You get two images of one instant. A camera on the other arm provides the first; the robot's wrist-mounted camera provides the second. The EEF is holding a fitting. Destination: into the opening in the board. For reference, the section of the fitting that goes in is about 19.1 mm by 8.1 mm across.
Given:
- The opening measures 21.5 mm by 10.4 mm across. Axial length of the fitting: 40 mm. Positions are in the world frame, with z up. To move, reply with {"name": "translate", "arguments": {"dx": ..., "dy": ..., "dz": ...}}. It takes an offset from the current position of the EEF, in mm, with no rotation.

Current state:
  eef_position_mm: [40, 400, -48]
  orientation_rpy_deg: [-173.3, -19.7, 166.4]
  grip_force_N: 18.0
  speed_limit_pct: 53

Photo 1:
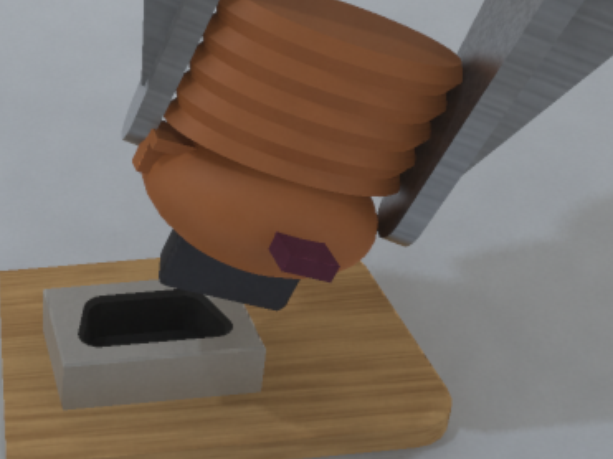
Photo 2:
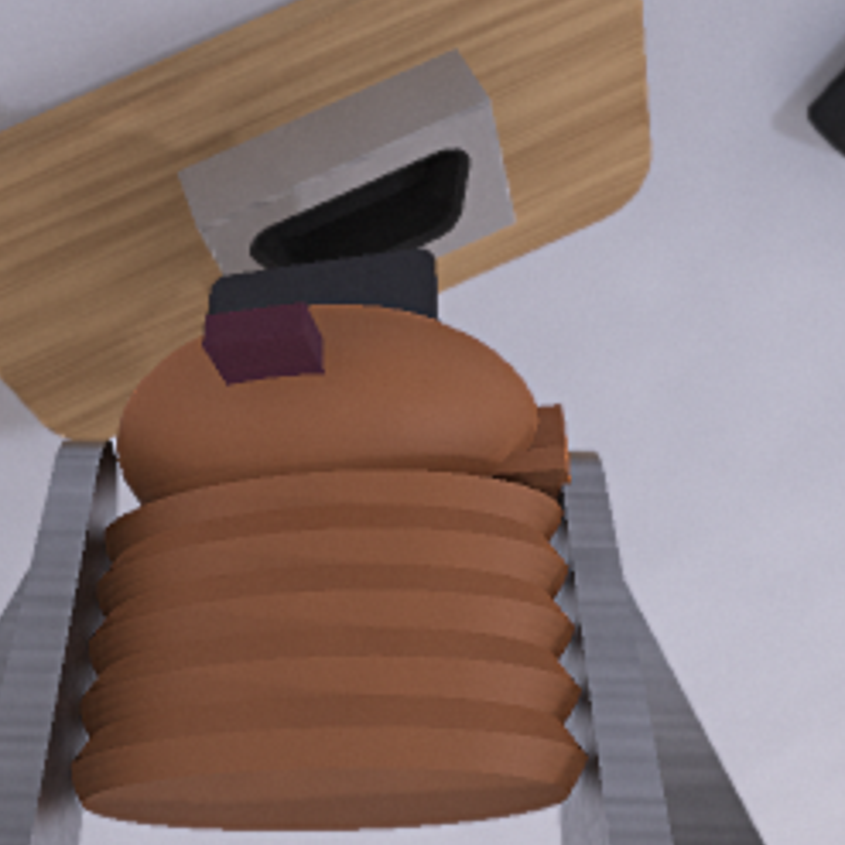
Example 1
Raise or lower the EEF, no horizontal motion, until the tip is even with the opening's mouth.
{"name": "translate", "arguments": {"dx": 0, "dy": 0, "dz": -13}}
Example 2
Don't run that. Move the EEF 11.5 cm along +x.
{"name": "translate", "arguments": {"dx": 115, "dy": 0, "dz": 0}}
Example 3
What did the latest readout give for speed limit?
53%
